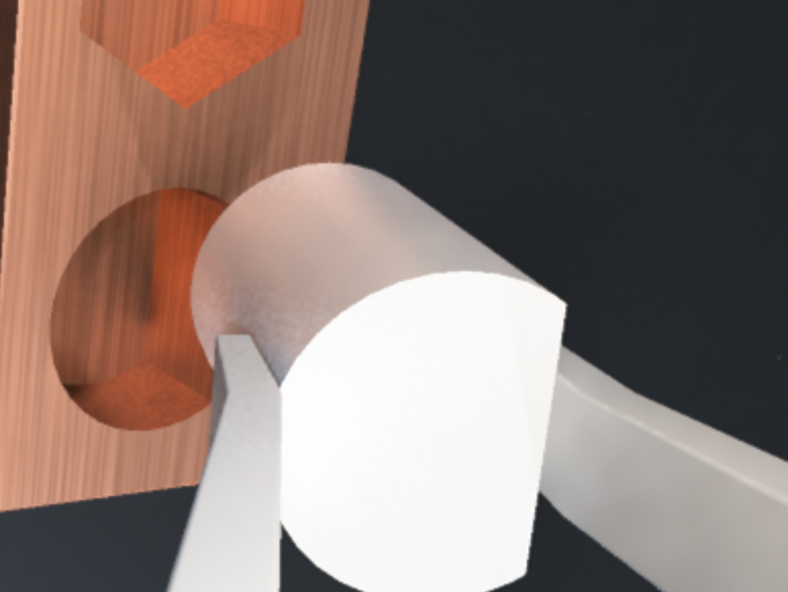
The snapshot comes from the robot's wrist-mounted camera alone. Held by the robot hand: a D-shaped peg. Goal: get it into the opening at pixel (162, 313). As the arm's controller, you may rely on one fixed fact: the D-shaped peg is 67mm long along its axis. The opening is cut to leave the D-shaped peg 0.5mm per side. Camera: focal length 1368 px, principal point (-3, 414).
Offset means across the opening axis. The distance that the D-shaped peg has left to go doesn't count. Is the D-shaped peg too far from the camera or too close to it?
Too far from the camera, by 15 mm.
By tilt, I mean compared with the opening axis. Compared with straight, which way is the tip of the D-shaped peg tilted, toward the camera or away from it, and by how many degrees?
Away from the camera, 23°
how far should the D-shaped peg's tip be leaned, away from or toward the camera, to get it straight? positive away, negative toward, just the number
-23°
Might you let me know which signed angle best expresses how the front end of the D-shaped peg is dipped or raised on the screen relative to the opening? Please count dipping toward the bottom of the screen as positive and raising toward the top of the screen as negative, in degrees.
-10°
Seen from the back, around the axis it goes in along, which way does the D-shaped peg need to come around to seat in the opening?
Clockwise
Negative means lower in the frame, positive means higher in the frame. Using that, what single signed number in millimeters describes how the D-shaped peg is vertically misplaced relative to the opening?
+15 mm
